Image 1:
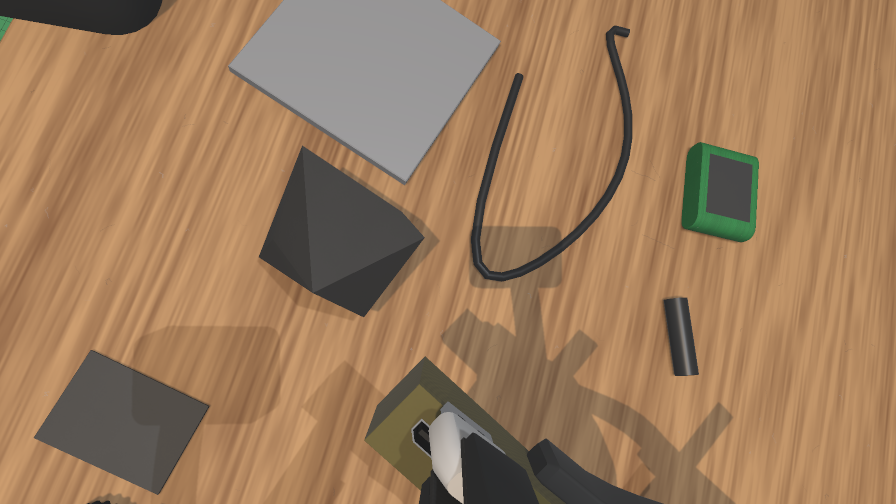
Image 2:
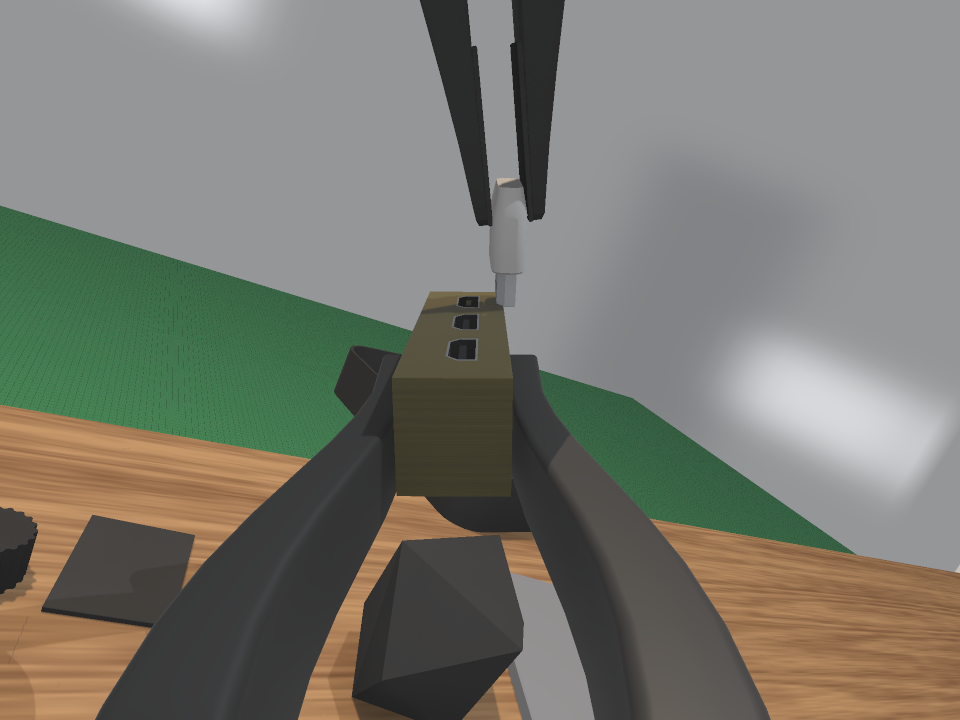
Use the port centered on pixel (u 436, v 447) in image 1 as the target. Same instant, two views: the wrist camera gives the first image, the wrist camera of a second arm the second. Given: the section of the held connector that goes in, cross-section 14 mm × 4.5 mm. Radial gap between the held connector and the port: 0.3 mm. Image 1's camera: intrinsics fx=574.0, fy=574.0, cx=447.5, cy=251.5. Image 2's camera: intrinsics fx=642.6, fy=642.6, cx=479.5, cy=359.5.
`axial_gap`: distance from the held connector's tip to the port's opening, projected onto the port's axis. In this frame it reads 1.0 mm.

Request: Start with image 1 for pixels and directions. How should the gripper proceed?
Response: Tilt the held connector's rear end 7° left and 4° to the near side, pivoting on its tip. Shift the held connector 6 mm left and 7 mm to the far side. Then slide it straight in.
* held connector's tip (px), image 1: (463, 424)
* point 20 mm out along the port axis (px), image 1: (432, 492)
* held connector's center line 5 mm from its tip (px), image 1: (465, 434)
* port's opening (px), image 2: (468, 301)
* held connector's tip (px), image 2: (504, 298)
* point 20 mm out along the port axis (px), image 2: (468, 222)
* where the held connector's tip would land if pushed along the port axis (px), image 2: (504, 302)
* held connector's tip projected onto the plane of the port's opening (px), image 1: (463, 422)
